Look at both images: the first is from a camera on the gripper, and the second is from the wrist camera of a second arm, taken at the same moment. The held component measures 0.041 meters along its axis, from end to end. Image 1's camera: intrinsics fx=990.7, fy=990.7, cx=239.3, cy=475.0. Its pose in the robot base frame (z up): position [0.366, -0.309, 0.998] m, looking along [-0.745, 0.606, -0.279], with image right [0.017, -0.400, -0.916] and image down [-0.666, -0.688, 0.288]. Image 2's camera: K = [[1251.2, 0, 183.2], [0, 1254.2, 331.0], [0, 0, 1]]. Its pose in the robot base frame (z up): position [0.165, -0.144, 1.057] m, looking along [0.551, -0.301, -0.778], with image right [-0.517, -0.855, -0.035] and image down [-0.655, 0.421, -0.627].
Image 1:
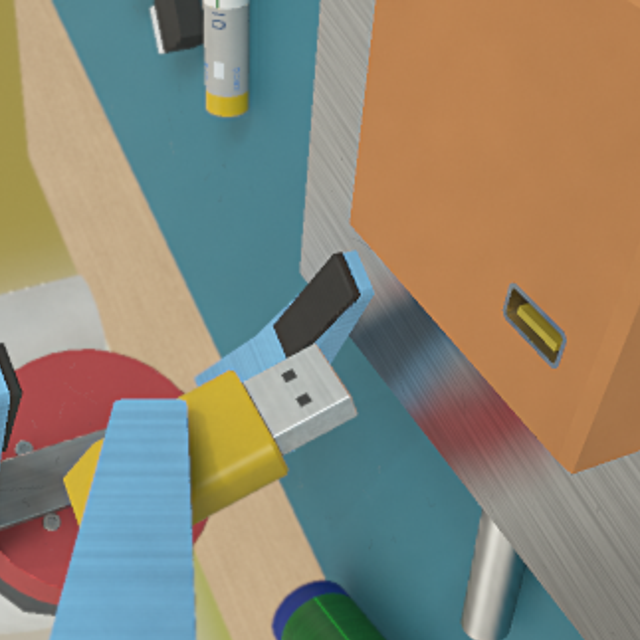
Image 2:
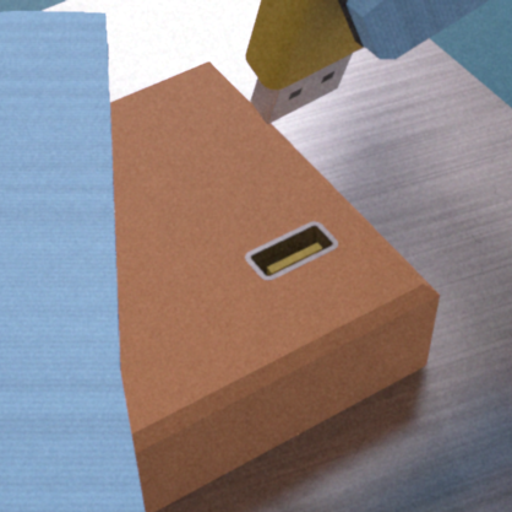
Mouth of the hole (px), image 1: (533, 325)
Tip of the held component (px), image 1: (336, 378)
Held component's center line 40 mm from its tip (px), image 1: (85, 513)
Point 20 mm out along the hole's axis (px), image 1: (416, 359)
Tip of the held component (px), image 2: (293, 94)
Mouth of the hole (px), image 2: (291, 250)
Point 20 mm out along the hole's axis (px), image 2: (296, 156)
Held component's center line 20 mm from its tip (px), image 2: (325, 9)
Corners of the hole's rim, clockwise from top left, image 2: (248, 256), (315, 224), (334, 244), (267, 277)
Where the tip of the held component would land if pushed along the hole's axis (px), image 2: (287, 253)
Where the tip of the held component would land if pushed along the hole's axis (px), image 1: (529, 321)

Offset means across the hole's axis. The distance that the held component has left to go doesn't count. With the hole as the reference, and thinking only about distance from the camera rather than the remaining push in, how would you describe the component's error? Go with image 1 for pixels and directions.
Further from the camera than the target

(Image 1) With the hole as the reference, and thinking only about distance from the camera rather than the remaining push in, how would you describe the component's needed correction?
Closer to the camera

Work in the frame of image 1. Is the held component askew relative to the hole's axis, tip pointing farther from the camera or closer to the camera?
Closer

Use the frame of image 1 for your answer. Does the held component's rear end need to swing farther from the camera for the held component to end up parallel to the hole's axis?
No

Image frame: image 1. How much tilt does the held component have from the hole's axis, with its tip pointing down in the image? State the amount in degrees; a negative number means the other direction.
-12

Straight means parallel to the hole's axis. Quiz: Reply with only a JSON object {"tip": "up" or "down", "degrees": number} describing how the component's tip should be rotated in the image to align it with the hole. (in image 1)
{"tip": "down", "degrees": 12}

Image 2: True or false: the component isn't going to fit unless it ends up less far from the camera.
False

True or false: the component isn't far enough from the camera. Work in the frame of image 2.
True
